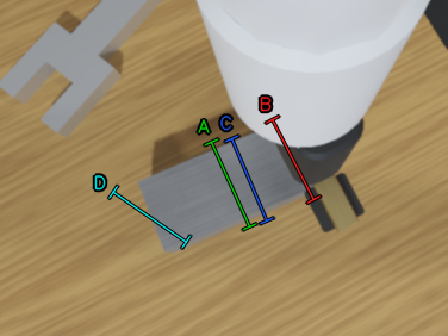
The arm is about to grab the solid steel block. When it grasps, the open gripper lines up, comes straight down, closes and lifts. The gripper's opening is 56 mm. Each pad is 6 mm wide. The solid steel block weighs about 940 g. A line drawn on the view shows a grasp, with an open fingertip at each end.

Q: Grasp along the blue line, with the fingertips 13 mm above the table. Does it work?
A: Yes
